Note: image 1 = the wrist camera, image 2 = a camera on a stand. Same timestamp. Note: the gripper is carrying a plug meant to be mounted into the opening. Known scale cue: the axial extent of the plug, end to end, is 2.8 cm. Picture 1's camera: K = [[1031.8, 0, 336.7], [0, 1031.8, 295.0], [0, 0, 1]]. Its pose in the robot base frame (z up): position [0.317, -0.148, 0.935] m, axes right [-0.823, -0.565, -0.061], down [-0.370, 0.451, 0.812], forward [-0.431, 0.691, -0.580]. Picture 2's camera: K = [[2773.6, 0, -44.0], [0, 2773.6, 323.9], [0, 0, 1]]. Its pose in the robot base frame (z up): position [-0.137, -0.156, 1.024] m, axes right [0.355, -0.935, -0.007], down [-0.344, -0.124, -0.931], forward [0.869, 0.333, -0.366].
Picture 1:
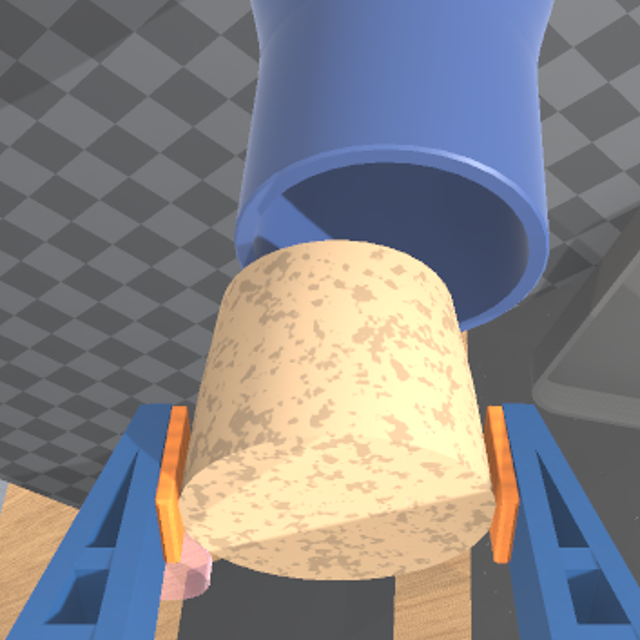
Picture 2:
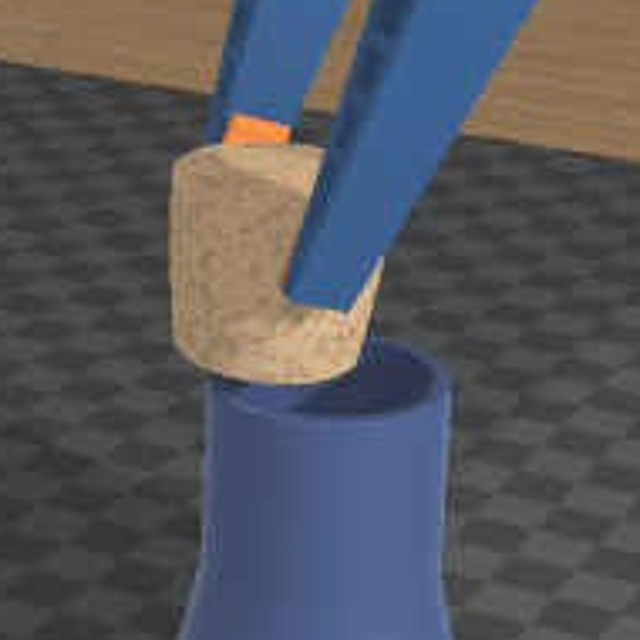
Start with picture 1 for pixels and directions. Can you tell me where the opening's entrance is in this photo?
(390,256)

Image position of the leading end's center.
(337,316)

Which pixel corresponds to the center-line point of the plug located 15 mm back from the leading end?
(337,418)

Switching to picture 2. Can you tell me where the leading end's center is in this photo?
(265,344)

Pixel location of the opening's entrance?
(328,374)

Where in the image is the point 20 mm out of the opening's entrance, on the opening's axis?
(334,254)

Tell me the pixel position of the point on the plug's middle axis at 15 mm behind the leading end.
(275,256)

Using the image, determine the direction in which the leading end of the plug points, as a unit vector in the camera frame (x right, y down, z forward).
[-0.06, 0.91, 0.41]

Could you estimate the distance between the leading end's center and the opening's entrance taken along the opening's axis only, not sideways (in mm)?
3.6 mm

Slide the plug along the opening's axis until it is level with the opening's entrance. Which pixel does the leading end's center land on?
(265,365)

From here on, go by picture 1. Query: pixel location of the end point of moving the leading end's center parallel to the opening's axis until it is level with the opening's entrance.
(338,293)

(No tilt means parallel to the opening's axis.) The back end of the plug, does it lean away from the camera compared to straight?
No

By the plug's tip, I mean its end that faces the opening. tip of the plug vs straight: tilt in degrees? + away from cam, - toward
+2.9°

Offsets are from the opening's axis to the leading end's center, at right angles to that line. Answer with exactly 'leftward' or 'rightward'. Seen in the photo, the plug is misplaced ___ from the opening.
leftward

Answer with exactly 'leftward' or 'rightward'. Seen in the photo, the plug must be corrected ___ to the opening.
rightward

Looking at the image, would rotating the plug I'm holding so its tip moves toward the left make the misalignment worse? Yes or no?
Yes

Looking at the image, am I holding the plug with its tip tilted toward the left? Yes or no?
Yes

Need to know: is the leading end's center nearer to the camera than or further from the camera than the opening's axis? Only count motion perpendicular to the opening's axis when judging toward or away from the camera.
further
